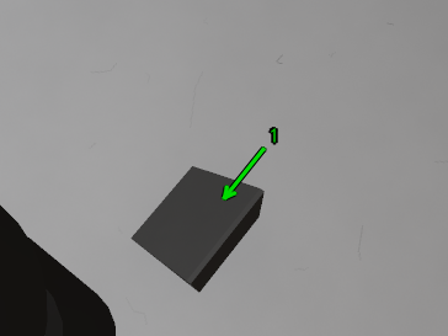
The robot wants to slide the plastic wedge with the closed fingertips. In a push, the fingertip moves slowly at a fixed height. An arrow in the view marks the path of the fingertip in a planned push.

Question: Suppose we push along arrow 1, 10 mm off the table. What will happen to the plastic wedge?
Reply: It slides along with almost no turn.
